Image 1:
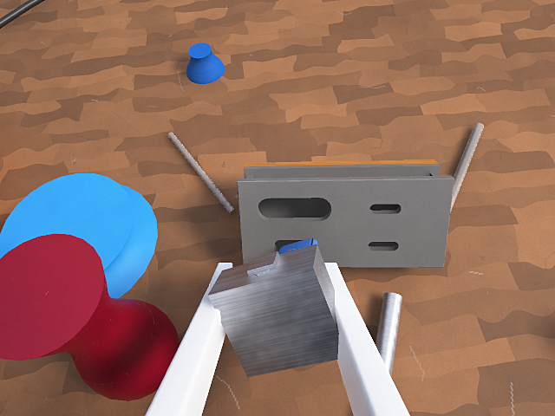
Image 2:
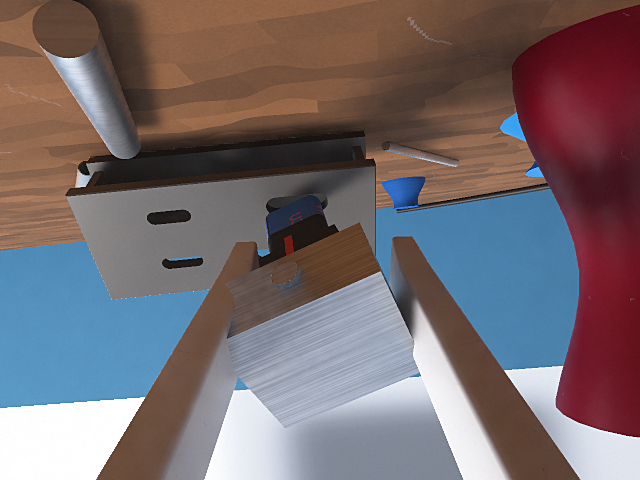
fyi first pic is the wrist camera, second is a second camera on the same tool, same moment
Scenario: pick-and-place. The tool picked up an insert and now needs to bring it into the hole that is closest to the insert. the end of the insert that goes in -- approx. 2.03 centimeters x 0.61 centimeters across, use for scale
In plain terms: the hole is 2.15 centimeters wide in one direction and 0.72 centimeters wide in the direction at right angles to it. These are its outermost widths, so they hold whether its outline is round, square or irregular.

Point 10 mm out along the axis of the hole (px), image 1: (294,255)
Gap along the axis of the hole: 2.3 mm
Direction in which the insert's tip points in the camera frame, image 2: [-0.17, -0.58, 0.80]
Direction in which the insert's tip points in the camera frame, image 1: [0.16, -0.35, 0.92]
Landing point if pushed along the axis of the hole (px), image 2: (291,206)
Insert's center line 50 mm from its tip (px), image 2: (316,312)
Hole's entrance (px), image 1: (294,246)

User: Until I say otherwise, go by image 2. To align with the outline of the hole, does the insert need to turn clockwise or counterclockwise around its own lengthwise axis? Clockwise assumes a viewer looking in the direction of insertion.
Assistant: Clockwise

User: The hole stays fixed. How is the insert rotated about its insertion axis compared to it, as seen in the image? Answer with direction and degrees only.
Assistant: counterclockwise 19 degrees
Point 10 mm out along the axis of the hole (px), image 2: (298,220)
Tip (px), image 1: (298,247)

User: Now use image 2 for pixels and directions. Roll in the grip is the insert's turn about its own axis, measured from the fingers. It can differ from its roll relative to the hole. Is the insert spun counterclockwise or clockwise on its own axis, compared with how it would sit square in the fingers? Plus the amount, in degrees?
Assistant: Counterclockwise, 21 deg

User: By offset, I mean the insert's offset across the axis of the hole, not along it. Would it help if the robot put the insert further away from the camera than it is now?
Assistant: No

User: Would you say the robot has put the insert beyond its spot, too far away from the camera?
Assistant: Yes
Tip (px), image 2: (292,210)

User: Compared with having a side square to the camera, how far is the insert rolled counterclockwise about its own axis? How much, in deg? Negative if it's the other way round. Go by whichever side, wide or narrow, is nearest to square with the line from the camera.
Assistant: 14

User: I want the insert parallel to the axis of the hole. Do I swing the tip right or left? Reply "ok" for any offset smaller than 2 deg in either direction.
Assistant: Right

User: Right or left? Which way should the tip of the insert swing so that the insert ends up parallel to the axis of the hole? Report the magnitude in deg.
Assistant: Right, 5 deg
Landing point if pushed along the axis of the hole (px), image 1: (298,245)
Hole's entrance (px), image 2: (297,204)

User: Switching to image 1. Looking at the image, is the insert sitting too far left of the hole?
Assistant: No

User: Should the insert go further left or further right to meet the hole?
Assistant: left
